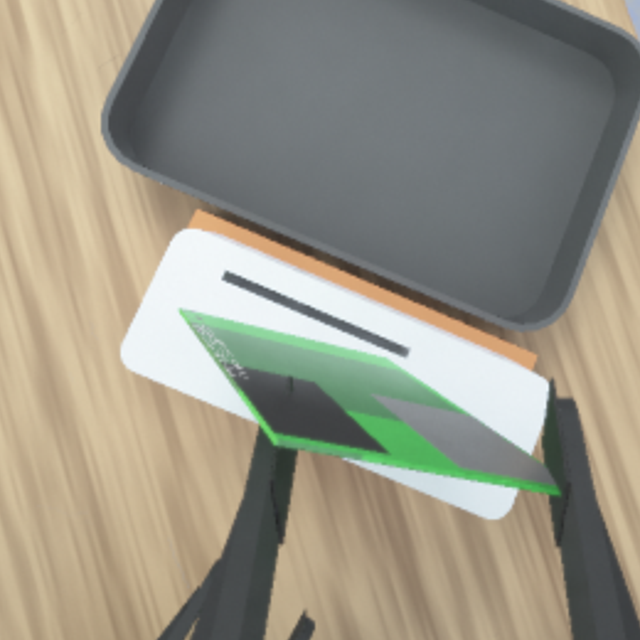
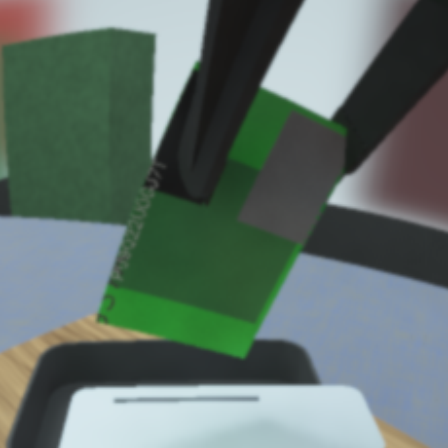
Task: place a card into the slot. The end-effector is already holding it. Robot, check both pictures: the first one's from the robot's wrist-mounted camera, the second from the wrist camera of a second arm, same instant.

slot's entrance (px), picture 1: (316, 314)
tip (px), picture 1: (287, 335)
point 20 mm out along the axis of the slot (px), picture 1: (316, 320)
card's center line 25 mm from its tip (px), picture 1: (319, 362)
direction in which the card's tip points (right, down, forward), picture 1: [-0.42, -0.02, 0.91]
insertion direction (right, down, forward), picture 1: [-0.12, 0.14, 0.98]
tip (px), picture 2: (172, 339)
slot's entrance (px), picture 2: (187, 399)
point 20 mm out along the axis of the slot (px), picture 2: (187, 354)
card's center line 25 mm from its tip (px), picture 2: (200, 275)
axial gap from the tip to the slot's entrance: 28.9 mm
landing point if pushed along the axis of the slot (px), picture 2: (173, 407)
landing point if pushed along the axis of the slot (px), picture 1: (292, 325)
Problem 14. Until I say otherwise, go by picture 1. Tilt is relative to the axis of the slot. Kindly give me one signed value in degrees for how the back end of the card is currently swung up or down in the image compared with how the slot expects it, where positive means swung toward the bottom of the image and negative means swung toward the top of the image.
+8°
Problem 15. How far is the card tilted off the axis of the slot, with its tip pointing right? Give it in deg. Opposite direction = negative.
-18
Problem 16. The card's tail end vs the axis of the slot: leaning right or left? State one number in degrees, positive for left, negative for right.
-18
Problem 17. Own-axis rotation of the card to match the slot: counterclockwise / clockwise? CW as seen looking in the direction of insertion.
clockwise
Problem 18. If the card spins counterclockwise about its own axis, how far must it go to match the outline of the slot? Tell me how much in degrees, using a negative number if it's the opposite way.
-7
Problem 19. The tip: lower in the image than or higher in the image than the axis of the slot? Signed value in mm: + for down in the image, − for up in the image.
2.8
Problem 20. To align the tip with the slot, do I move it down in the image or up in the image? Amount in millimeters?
up, 2.8 mm
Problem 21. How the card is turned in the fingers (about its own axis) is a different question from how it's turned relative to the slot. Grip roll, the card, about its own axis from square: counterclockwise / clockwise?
clockwise
